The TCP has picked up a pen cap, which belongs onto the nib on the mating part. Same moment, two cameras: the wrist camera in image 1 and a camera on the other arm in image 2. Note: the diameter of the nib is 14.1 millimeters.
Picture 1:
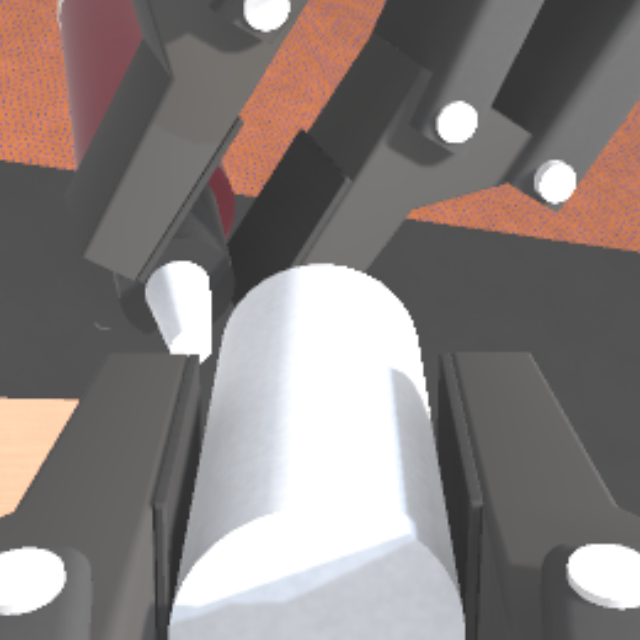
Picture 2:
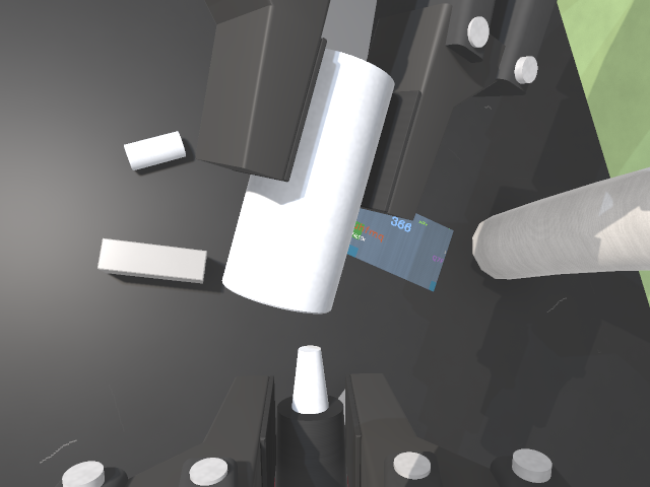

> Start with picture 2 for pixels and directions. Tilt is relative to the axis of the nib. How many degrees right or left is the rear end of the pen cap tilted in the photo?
16° right.
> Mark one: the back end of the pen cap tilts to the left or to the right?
right
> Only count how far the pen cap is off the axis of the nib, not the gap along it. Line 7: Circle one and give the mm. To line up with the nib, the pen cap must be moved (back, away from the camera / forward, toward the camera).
Back, away from the camera, 10.5 mm
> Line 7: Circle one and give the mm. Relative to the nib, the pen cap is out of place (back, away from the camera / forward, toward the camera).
Forward, toward the camera, 10.5 mm
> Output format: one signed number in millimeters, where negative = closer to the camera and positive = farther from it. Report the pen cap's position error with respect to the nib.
-10.5
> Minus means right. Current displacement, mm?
5.6 mm
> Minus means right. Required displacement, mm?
-5.6 mm
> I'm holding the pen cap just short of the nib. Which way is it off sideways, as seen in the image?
Left.
